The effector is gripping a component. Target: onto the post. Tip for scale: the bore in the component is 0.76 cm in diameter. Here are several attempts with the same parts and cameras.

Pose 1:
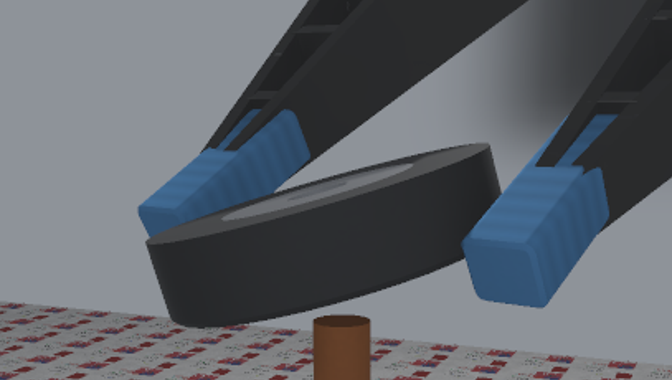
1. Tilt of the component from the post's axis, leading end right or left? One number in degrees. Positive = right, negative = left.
+15
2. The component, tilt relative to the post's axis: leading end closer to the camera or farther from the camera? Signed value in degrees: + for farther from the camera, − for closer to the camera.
-1
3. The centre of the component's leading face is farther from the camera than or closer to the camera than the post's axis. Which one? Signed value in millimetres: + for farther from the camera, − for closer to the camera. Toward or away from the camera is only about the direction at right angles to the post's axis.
+2.2
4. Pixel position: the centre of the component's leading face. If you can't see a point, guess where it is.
(340, 272)
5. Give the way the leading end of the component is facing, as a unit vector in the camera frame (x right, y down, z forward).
[0.27, 0.94, 0.23]

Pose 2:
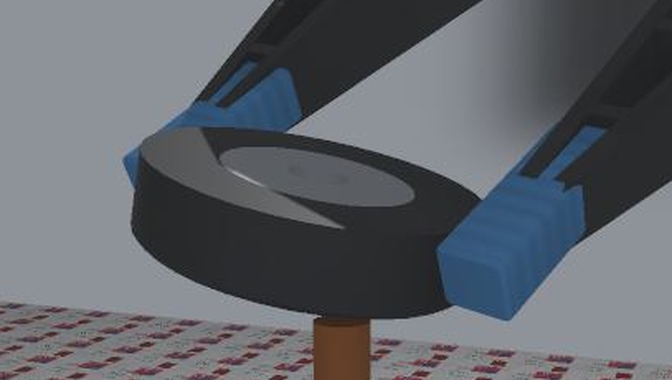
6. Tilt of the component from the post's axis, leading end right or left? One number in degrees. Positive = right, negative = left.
-11
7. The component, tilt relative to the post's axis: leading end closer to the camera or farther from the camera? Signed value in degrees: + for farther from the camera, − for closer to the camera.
+9
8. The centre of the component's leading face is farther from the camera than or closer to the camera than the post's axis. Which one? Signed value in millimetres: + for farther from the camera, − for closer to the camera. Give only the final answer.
+5.5
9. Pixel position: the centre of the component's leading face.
(303, 253)
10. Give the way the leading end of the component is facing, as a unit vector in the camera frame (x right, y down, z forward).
[-0.20, 0.90, 0.38]

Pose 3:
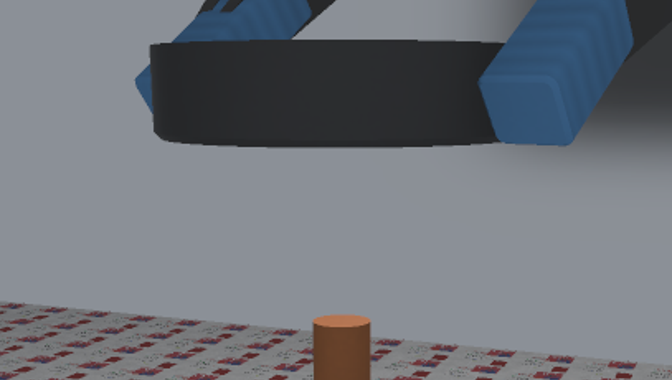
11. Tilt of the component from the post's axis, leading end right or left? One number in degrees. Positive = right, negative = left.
0
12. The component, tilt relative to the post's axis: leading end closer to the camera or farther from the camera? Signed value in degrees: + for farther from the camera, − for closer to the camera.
0
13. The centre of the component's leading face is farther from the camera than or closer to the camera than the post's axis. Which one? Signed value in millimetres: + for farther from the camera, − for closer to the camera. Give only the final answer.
0.0
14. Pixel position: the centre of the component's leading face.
(340, 137)
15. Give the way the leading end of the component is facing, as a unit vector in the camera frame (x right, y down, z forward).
[0.00, 0.97, 0.25]

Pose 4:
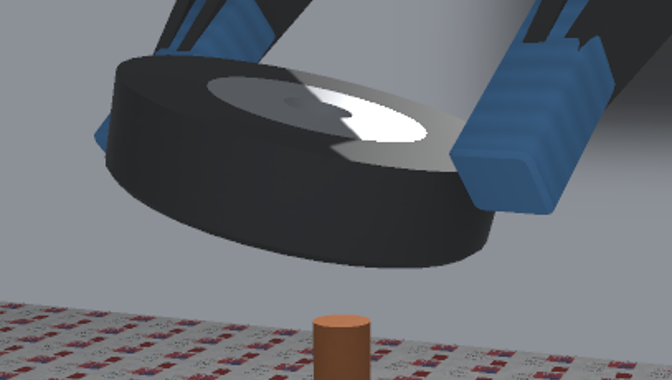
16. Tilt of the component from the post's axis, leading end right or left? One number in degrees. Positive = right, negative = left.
-12
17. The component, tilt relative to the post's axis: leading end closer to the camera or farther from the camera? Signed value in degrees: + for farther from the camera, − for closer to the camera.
+10
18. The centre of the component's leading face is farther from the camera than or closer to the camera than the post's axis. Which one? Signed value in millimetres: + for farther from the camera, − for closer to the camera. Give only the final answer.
-7.2
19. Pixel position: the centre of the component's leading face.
(299, 197)
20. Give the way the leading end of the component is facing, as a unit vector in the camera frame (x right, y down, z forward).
[-0.22, 0.89, 0.39]

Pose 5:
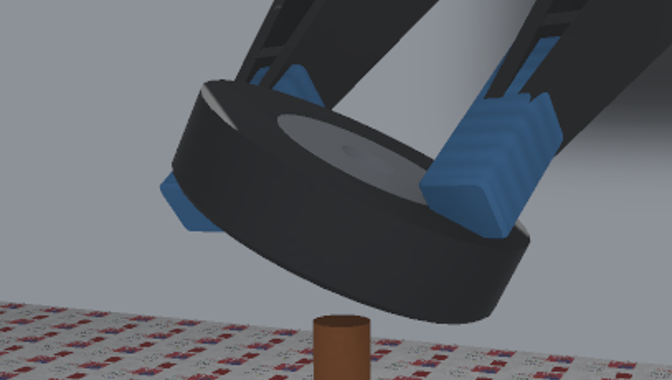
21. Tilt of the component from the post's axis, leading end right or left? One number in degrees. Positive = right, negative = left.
-24
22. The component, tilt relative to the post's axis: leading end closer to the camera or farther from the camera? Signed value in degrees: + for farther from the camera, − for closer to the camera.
+9
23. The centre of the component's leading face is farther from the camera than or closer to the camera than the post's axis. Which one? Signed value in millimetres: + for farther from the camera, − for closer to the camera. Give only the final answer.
+3.0
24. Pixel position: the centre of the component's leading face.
(335, 235)
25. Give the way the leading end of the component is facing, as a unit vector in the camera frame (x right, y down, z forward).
[-0.42, 0.84, 0.35]

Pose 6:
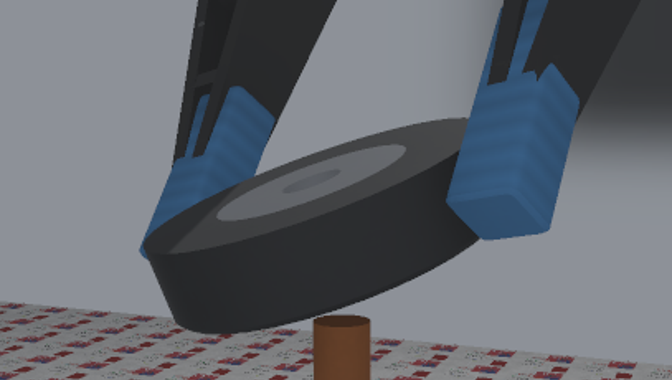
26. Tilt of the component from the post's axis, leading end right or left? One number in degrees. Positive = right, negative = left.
+19
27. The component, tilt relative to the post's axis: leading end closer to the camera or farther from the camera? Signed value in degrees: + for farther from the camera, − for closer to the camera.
+5
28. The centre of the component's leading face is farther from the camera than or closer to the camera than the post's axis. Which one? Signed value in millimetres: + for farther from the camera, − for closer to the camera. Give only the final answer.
+2.7
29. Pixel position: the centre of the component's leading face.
(339, 259)
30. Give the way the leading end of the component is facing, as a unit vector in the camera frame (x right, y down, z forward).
[0.32, 0.89, 0.33]

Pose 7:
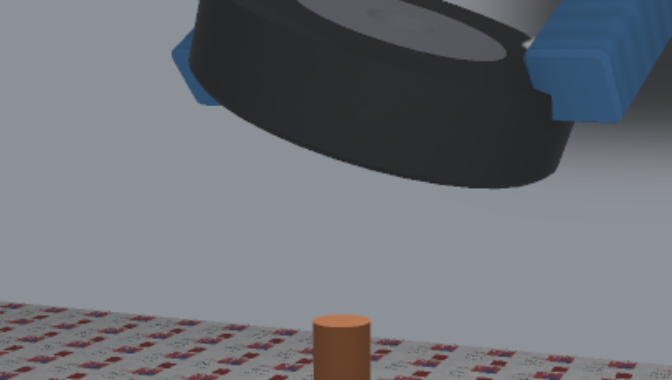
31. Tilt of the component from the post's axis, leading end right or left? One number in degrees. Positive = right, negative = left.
-15
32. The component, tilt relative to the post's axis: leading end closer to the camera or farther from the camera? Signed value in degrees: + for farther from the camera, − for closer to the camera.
+15
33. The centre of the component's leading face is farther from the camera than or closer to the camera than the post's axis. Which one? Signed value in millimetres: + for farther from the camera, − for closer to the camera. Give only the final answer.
-3.7
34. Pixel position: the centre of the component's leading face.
(375, 110)
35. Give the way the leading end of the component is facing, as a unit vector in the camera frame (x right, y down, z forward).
[-0.26, 0.84, 0.47]

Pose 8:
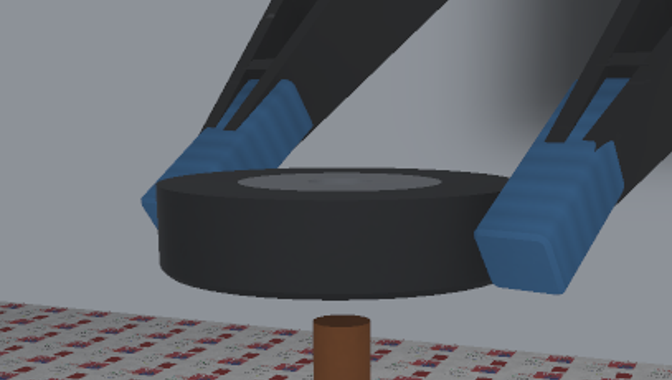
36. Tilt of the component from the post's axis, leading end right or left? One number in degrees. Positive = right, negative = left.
0
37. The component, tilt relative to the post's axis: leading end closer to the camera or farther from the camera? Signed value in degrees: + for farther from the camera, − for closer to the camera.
0
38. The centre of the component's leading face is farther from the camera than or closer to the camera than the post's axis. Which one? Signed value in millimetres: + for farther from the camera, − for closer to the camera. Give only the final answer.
0.0
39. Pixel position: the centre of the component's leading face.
(340, 266)
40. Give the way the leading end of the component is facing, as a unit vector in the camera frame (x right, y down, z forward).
[0.00, 0.97, 0.25]
